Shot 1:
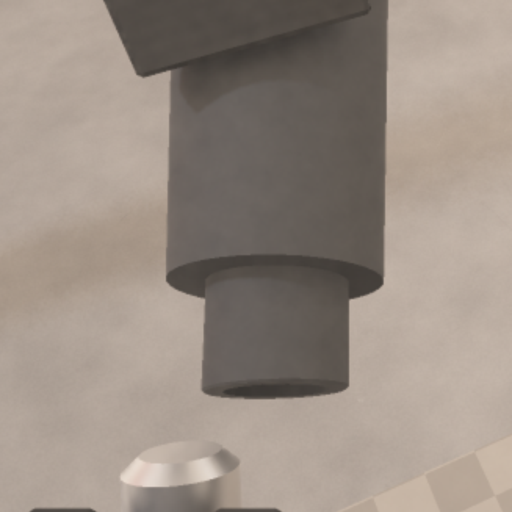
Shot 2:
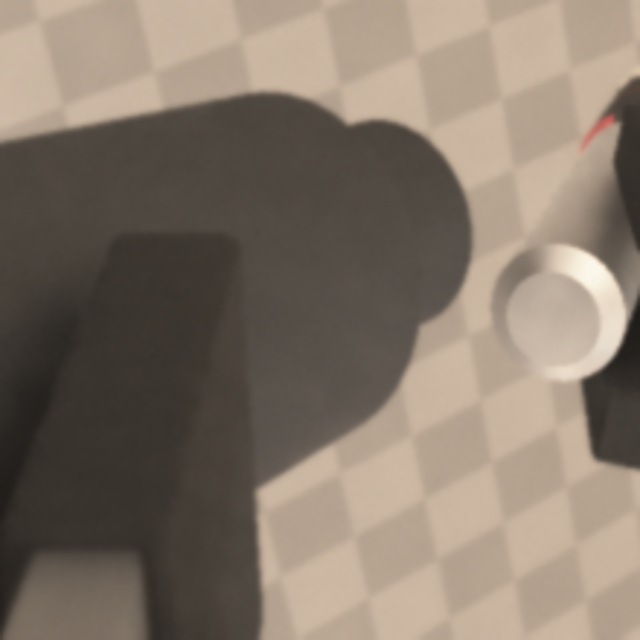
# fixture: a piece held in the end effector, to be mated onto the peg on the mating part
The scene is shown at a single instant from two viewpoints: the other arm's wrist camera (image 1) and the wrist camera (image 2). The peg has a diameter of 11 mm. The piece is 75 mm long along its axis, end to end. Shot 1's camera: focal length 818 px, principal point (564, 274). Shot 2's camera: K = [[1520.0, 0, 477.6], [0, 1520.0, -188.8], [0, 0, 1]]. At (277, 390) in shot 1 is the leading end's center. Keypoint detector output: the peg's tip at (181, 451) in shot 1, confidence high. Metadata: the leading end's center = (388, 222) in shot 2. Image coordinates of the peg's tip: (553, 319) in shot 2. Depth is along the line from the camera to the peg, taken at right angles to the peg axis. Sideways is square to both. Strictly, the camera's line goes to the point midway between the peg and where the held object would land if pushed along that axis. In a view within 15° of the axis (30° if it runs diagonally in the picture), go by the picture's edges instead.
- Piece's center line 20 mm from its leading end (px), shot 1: (280, 228)
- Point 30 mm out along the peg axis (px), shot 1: (167, 150)
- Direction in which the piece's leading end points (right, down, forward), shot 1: [0.07, 0.97, -0.25]
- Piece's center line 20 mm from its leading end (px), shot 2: (215, 289)
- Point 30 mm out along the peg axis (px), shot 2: (466, 487)
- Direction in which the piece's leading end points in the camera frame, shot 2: [0.54, 0.00, 0.84]
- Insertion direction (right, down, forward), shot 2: [0.22, -0.01, 0.97]
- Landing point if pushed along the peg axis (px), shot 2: (398, 212)
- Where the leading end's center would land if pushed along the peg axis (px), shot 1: (277, 414)

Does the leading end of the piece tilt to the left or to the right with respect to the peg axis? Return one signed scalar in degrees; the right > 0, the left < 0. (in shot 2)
+20

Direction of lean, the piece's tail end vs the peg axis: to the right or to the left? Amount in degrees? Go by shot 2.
20° left

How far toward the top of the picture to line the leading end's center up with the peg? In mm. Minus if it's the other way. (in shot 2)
-7.7

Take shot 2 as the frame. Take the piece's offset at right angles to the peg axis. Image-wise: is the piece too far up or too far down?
Too far up
